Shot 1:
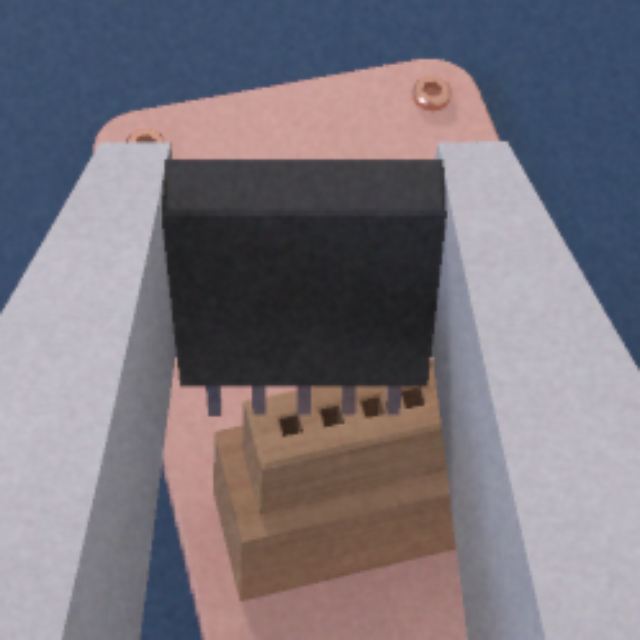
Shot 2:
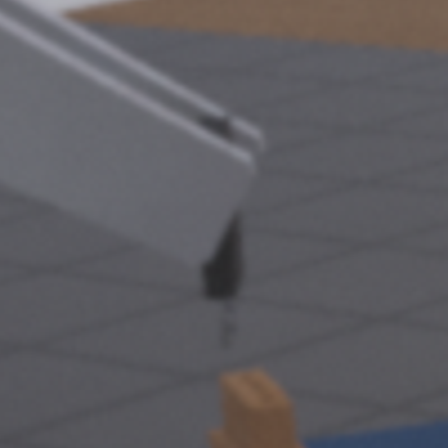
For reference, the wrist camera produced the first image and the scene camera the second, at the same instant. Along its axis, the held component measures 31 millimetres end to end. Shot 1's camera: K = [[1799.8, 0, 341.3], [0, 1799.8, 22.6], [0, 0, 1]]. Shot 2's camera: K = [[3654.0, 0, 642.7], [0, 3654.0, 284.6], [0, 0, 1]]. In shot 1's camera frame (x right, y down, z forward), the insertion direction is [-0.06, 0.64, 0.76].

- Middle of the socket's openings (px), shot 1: [372, 406]
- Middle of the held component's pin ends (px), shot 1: [304, 409]
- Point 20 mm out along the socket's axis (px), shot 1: [391, 276]
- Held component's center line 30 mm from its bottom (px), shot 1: [304, 195]
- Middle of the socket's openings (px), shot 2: [255, 387]
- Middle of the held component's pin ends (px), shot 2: [230, 339]
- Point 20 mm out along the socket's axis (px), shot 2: [244, 250]
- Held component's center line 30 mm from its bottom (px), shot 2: [210, 133]
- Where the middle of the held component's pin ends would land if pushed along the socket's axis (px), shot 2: [233, 378]
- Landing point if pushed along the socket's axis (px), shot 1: [301, 443]

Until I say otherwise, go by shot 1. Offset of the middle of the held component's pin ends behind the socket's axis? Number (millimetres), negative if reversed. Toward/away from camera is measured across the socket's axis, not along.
-4.2

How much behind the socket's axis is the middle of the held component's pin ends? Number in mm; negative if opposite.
-4.2

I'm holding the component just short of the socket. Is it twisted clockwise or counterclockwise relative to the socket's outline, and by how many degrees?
Clockwise, 15 degrees.

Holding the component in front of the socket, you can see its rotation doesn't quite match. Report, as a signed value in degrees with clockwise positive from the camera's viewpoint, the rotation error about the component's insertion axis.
+15 degrees

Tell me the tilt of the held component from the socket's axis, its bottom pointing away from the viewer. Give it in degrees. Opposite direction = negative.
1

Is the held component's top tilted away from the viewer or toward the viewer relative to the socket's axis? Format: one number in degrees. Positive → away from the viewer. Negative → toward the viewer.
-1

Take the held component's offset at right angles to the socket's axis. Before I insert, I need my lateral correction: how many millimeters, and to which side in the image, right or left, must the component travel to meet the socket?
5.5 mm, right

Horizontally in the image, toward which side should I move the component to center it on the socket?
The right.

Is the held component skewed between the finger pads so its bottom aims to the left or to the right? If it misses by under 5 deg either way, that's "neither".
neither

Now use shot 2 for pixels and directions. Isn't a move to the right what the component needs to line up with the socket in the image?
Yes

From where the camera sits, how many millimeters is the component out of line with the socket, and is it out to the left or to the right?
3.1 mm, to the left
